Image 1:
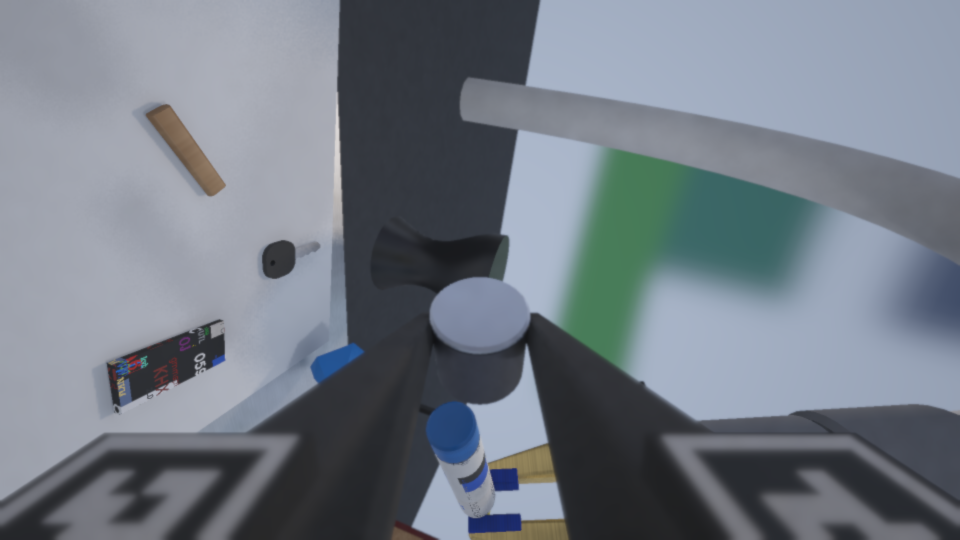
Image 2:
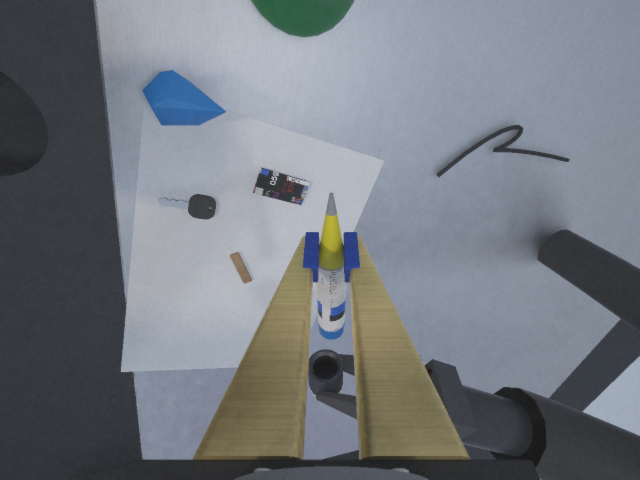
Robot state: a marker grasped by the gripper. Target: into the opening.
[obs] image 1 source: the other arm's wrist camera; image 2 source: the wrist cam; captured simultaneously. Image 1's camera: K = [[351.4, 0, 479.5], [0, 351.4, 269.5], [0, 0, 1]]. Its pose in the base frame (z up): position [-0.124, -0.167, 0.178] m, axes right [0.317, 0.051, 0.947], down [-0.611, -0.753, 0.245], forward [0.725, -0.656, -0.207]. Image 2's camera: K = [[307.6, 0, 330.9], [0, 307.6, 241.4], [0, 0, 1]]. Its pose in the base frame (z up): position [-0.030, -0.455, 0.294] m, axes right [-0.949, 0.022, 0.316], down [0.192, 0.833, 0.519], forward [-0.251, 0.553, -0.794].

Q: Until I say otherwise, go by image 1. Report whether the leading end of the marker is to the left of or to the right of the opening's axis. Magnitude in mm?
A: left, 10.5 mm
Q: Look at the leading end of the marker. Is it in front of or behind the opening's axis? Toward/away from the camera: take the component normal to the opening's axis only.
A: in front
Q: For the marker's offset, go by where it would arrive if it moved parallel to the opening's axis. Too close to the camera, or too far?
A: Too close.
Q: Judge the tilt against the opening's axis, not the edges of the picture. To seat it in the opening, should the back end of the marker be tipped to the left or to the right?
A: left
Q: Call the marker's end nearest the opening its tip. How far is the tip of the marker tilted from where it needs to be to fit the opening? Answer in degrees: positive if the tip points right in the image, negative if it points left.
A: -7.0°
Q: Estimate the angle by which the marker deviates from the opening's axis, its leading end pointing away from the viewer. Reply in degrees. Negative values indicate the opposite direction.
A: +0.9
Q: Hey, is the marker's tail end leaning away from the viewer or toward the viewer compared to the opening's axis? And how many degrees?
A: toward, 0.9 degrees
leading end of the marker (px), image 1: (450, 423)
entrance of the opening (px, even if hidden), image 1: (479, 364)
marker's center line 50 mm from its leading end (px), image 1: (470, 479)
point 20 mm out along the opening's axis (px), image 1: (479, 399)
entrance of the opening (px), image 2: (325, 365)
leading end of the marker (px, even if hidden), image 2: (331, 328)
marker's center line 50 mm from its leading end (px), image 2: (331, 282)
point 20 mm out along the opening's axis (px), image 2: (324, 348)
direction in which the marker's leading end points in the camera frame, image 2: [0.00, 0.72, 0.69]
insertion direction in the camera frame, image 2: [0.01, 0.80, 0.60]
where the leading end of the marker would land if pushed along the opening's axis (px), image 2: (331, 352)
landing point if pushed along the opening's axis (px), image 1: (445, 377)
